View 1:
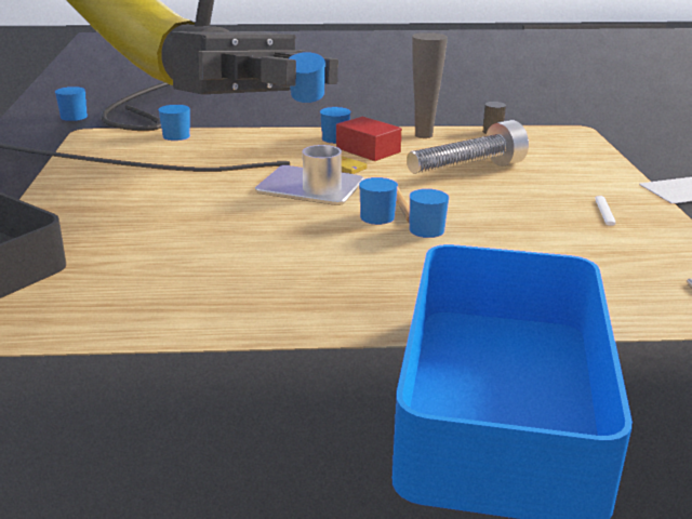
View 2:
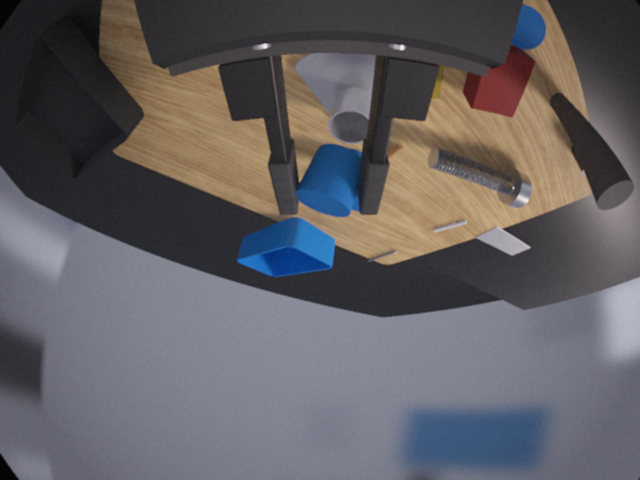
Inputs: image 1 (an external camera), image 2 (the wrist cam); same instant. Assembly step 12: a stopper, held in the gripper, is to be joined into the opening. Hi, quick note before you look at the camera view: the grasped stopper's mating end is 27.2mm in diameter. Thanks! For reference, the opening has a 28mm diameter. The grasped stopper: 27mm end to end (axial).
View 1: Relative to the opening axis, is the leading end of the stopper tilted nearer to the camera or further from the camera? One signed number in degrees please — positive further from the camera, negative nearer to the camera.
+18
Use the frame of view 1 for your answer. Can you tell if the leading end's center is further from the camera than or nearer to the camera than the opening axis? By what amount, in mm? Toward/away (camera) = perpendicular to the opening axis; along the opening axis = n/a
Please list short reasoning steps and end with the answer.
View 1: leading end at [307, 93], opening at [321, 151]
View 2: leading end at [340, 158], opening at [350, 127]
Let g be the gap along the axis, d the offset away from view 1's camera, and s the offset to the right in view 1
s ≈ -11.0 mm
In view 1 it looks 44.7 mm out along the axis: 0.94 g + 0.33 d = 44.7
In view 2 it looks 17.0 mm out along the axis: 0.62 g - 0.63 d + 0.47 s = 17.0
Solving: g = 44.5 mm, d = 8.6 mm
=> 8.6 mm further
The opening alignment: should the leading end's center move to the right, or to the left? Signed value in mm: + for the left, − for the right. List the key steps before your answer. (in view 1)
Leading end at [307, 93], opening at [321, 151]
Gap along the axis ≈ 44.5 mm
Pushed straight in, it lands at [308, 147]
Its miss has a component of 13.8 px to the left
Scale that way ≈ 1.26 px/mm
Offset = 13.8 / 1.26 = 11.0 mm
=> -11.0
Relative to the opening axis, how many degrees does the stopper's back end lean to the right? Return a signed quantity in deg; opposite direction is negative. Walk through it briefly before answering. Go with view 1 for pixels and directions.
Leading end at [307, 93]
20 mm back along its center line: [306, 70]
If it were straight, that would be at [307, 67]
The difference has a component of 1.2 px to the left
At about 1.31 px/mm, that's 1.2 / 1.31 = 0.9 mm
Its back end leans asin(0.9 / 20) = 3° that way, so its leading end points to the right
=> -3
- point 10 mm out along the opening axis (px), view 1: [321, 139]
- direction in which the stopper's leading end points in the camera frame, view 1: [0.02, 0.70, 0.71]
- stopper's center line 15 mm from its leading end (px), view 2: [330, 182]
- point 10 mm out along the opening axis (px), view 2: [349, 136]
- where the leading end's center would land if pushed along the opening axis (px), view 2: [346, 111]
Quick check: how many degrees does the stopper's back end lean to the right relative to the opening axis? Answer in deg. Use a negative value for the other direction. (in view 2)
-12
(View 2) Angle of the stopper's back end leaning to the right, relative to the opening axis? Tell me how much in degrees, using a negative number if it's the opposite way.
-12
